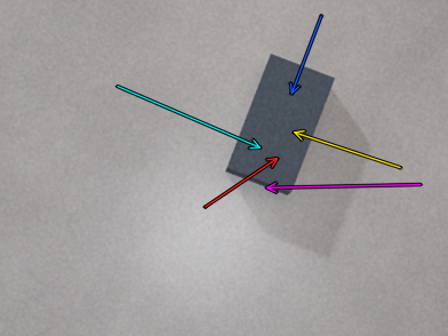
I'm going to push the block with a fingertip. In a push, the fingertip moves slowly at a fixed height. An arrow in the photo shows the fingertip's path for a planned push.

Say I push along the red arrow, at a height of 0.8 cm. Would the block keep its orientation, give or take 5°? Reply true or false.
false
